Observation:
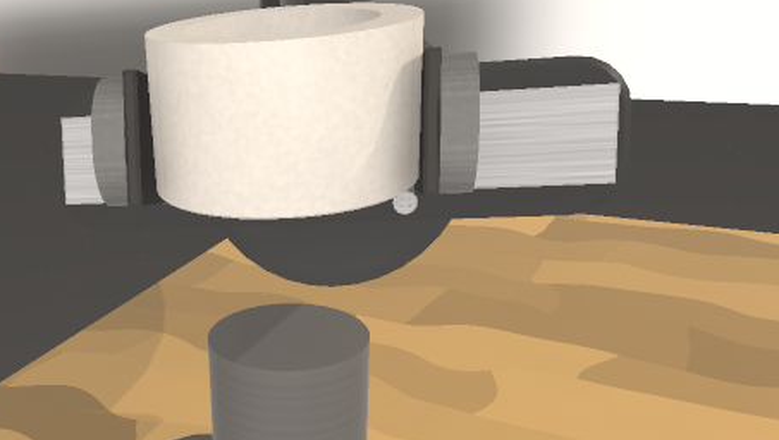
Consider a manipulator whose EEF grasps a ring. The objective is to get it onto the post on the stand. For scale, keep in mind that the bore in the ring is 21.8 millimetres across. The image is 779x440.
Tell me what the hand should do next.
Shift the ring 5.0 mm farther from the camera. Then push it straight on.
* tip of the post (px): [287, 334]
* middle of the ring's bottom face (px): [284, 181]
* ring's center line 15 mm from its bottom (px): [281, 51]
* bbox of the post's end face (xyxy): [208, 303, 369, 370]
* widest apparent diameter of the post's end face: 162 px
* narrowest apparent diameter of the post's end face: 67 px
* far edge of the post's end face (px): [287, 303]
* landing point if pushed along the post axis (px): [286, 351]
